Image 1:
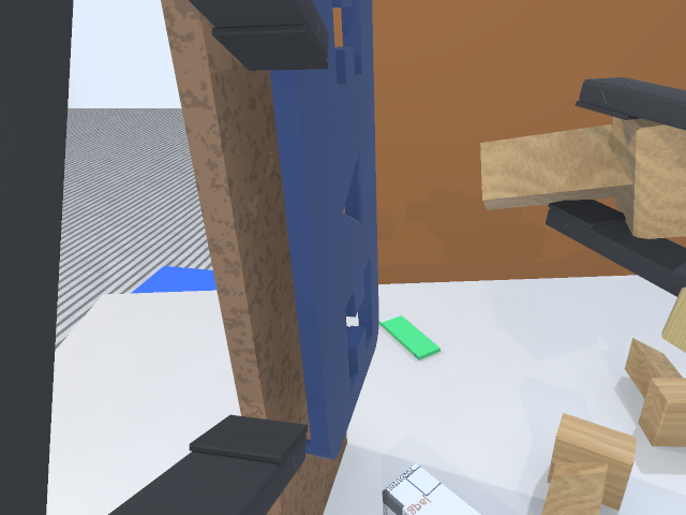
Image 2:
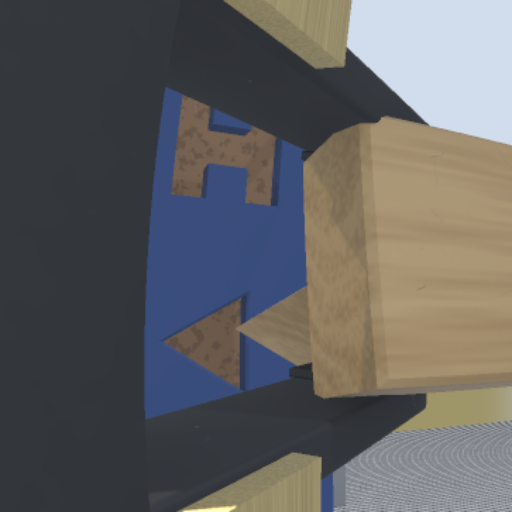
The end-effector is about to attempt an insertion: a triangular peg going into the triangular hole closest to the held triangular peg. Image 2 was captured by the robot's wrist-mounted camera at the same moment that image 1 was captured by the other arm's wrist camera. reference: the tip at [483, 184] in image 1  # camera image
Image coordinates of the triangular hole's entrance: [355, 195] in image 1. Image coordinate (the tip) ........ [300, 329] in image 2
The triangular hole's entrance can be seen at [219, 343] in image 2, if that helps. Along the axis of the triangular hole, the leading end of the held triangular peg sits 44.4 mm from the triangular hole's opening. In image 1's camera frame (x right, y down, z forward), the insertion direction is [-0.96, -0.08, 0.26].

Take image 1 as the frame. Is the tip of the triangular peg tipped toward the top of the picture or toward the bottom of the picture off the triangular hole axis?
down

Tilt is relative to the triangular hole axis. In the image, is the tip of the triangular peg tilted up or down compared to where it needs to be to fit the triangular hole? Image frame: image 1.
down

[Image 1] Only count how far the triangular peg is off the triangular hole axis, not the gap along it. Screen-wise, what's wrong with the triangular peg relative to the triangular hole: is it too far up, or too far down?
It's too far up on the screen.

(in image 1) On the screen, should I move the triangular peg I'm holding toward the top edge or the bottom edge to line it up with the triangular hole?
bottom

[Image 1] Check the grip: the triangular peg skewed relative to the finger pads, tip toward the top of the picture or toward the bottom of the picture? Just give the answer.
down

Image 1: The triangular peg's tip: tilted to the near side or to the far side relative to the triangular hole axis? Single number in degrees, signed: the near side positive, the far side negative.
-2.9

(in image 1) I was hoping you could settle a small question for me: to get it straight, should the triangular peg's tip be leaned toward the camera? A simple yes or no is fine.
Yes

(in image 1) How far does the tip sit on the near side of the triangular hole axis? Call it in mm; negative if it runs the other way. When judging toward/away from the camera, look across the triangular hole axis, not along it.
-4.7
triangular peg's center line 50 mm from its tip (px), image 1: [647, 165]
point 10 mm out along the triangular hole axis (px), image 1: [382, 197]
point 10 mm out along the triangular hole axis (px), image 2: [228, 344]
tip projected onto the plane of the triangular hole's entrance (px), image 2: [241, 329]
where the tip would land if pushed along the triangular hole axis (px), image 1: [359, 179]
